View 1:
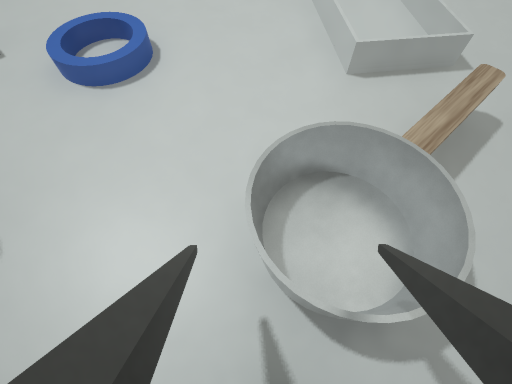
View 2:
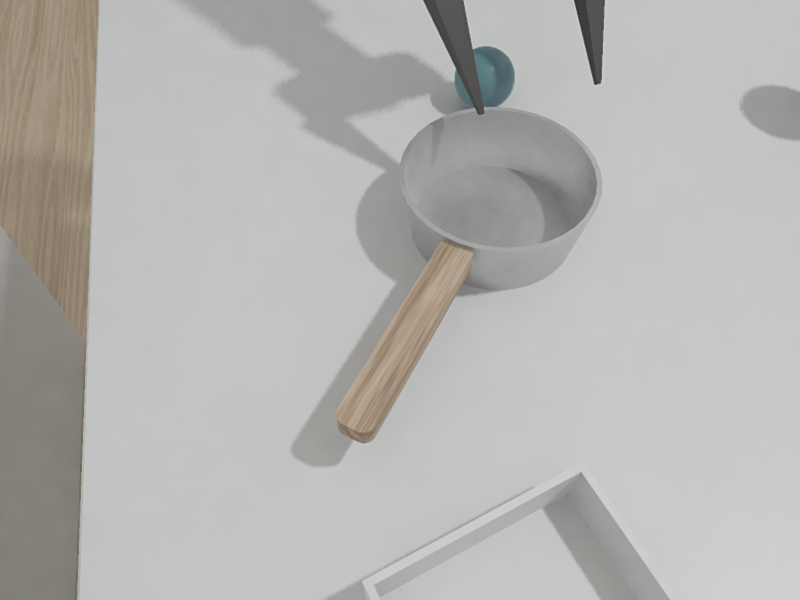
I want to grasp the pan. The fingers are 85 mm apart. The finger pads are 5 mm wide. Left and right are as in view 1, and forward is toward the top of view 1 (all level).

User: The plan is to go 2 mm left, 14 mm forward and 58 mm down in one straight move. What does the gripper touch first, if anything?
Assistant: The pan
